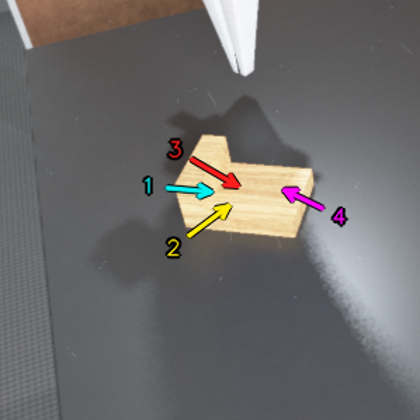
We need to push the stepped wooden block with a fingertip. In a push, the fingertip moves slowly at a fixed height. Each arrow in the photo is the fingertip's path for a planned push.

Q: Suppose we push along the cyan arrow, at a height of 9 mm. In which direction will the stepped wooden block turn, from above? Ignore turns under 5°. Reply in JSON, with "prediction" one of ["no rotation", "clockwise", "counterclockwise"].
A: {"prediction": "no rotation"}

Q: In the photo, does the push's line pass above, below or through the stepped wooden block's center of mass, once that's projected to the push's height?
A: Through it
